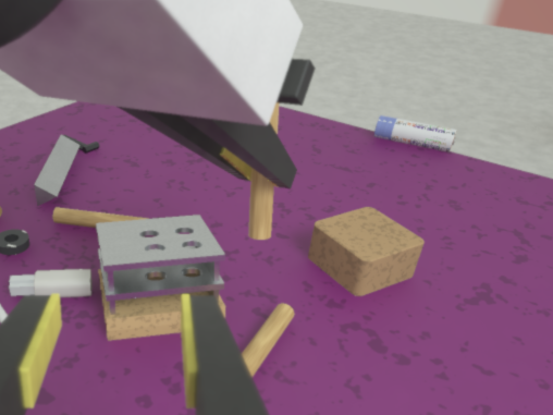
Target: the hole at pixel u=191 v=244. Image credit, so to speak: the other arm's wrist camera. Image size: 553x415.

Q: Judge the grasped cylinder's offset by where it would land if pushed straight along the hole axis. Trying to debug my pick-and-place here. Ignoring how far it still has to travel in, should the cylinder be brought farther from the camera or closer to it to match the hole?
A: Farther
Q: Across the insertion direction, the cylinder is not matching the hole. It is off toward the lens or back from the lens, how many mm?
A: Toward the lens, 23 mm.
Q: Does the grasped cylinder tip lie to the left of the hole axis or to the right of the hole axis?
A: Right
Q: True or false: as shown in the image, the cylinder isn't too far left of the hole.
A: True
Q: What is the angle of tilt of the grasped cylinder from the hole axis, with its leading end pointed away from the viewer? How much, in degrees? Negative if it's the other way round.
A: -2
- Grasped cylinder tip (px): (259, 235)
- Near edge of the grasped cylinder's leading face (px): (260, 239)
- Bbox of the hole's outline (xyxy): [181, 240, 202, 248]
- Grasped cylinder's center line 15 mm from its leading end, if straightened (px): (261, 208)
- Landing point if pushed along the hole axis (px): (258, 263)
